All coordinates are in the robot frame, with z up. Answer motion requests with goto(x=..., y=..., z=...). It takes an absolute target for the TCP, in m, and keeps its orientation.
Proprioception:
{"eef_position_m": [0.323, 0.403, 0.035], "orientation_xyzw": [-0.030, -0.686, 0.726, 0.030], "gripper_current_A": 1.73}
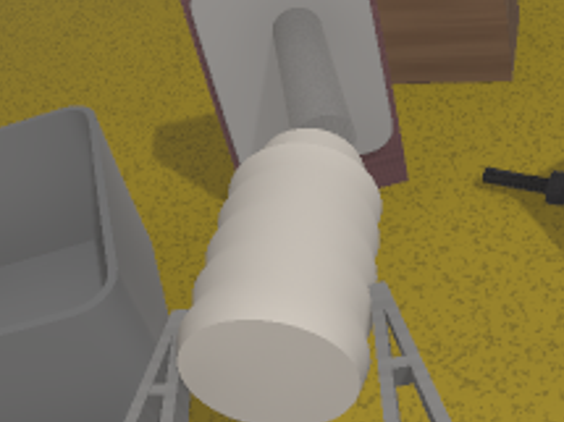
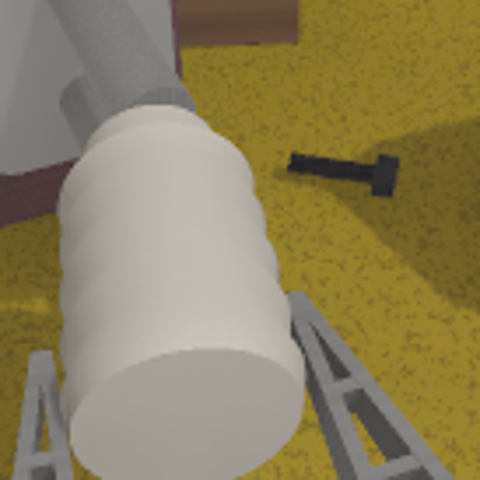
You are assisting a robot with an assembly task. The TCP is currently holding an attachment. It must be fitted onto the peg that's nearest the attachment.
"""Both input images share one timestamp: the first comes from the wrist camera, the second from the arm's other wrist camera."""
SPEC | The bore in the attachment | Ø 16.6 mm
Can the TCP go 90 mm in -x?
goto(x=0.233, y=0.403, z=0.035)
